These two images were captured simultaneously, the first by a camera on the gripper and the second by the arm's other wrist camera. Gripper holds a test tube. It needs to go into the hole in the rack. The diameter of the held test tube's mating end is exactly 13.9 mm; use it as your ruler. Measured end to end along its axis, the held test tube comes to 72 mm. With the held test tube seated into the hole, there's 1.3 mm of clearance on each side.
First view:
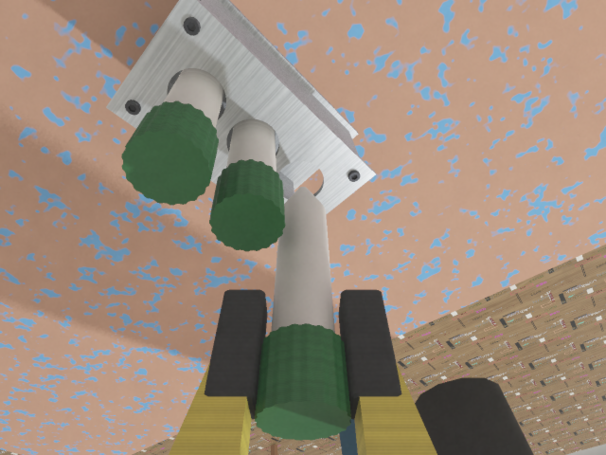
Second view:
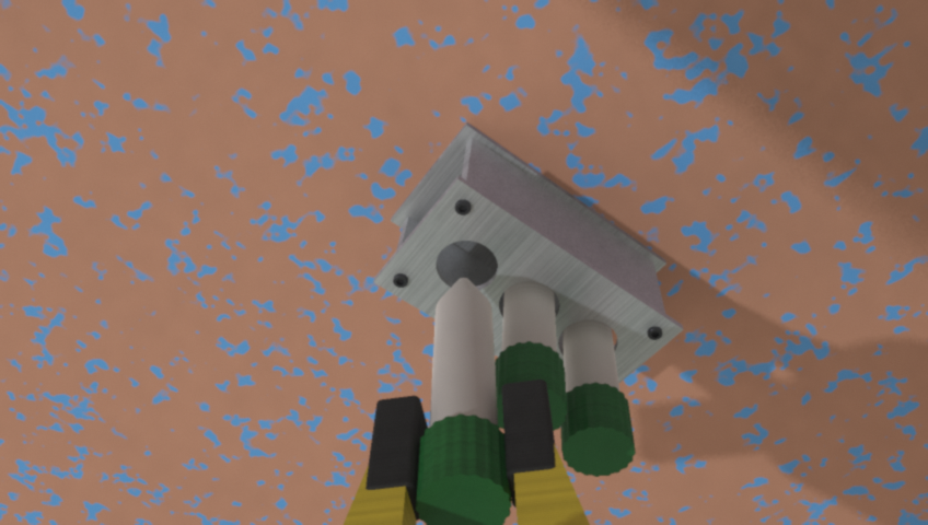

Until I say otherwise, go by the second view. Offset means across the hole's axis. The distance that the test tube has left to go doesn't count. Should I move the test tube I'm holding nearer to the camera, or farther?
I should move it nearer.
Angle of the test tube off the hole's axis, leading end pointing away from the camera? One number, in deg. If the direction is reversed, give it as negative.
2
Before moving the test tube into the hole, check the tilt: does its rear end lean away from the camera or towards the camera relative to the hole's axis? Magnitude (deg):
Towards, 2°
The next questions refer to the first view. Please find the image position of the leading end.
(303, 190)
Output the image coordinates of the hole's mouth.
(300, 182)
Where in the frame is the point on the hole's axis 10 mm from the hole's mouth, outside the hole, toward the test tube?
(302, 199)
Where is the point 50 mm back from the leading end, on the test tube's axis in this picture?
(303, 318)
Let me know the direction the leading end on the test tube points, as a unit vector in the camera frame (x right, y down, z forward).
[0.00, -0.65, 0.76]
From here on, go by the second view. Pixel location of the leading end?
(463, 283)
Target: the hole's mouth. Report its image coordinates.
(466, 266)
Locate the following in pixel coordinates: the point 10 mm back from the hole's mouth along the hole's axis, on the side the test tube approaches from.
(464, 288)
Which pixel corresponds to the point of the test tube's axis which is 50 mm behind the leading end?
(463, 420)
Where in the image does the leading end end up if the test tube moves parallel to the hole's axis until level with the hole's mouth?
(465, 269)
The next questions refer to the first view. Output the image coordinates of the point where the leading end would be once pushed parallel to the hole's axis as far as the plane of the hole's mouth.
(301, 180)
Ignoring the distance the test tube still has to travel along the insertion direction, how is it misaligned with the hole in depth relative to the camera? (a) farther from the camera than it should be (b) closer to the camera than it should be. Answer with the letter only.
b
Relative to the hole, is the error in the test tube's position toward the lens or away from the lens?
Toward the lens
